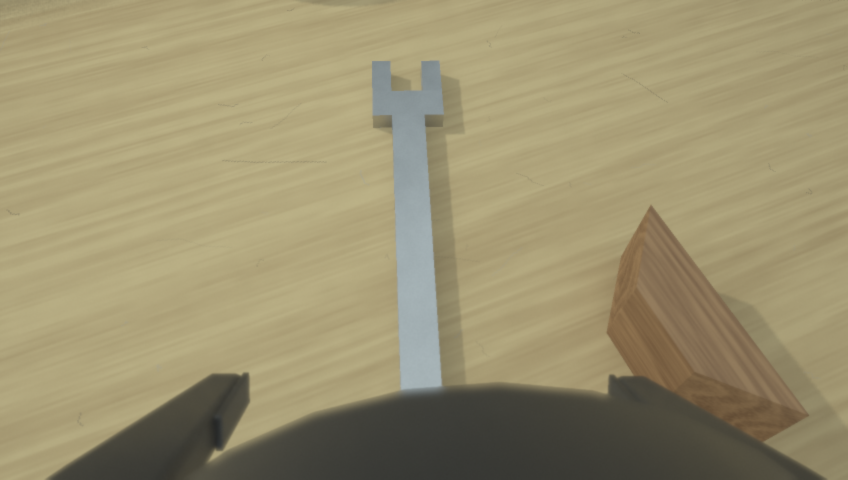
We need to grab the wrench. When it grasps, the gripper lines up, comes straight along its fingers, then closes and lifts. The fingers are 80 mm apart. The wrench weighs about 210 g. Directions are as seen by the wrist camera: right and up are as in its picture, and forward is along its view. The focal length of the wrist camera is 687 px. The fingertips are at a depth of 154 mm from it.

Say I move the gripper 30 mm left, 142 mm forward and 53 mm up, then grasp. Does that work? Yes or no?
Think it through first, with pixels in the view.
Open fingertips: (263, 191) and (449, 194)
Their height above the table: 8 mm
Way in: clear.
The fingers overlap it by 4 mm from their tips.
Width at the pads: 15 mm
Once gripped, the pads press on it head-on.
Weight: about 210 g
Center of mass: (412, 204)
The pads can hold that.
Answer: Yes

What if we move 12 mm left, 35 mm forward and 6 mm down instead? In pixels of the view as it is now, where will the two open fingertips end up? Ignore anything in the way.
(238, 382) and (530, 384)

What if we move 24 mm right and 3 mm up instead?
(359, 371) and (715, 374)

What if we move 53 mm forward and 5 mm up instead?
(294, 333) and (560, 335)

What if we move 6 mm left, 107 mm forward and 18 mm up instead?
(305, 279) and (515, 281)
